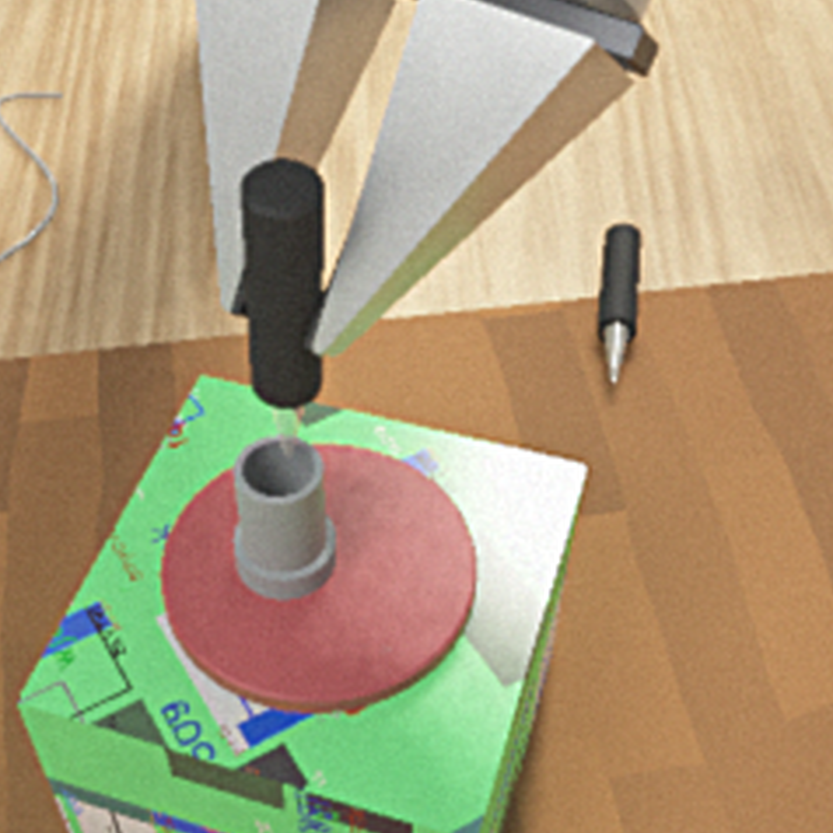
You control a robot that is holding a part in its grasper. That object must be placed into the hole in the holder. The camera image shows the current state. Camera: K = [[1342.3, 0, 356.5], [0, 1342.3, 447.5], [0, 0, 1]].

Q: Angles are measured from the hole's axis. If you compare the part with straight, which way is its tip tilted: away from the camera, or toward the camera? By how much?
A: Away from the camera, 5 degrees

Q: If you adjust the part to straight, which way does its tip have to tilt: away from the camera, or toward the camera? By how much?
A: Toward the camera, 5 degrees

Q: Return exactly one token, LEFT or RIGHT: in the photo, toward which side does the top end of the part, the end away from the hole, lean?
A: RIGHT

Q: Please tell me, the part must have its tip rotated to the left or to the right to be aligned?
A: To the right.

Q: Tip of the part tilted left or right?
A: Left

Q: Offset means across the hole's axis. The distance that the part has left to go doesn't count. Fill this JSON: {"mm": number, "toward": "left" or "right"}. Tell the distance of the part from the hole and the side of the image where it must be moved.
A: {"mm": 2.4, "toward": "left"}

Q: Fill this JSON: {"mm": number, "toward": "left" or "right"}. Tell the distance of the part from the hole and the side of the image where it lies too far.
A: {"mm": 2.4, "toward": "right"}

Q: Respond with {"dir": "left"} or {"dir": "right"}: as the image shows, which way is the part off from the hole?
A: {"dir": "right"}

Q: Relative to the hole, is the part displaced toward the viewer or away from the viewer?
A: Away from the viewer

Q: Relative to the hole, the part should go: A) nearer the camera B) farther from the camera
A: A

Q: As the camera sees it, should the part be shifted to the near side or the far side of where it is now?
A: the near side
